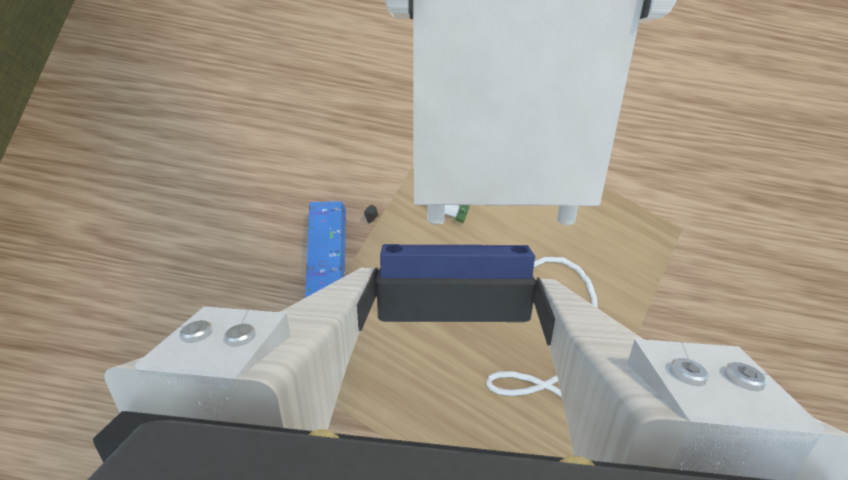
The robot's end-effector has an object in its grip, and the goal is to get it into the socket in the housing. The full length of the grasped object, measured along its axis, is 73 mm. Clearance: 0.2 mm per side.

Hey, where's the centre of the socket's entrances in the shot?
(456, 249)

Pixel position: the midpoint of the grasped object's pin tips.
(500, 222)

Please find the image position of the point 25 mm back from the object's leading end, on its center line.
(509, 135)

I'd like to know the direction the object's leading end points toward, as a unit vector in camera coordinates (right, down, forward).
[-0.01, 0.92, 0.40]

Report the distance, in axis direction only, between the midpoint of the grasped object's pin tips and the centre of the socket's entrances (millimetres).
9.1 mm

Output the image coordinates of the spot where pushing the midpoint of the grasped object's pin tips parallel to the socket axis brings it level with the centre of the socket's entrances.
(497, 250)

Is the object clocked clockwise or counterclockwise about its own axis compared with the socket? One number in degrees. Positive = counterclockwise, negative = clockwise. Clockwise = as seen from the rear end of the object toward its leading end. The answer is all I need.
0
